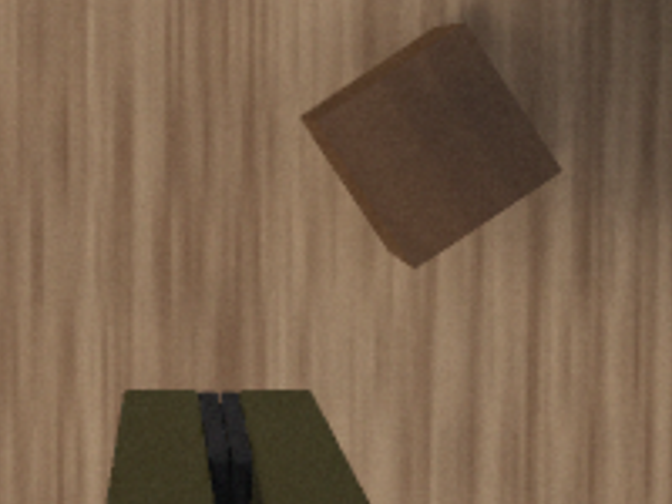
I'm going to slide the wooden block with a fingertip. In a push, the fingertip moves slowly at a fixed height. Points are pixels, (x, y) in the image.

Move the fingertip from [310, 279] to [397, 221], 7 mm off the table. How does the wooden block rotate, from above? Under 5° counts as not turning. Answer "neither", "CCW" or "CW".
CCW

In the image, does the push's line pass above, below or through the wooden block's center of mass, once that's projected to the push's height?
Below it

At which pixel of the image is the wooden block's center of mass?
[424, 142]

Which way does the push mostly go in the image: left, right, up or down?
right
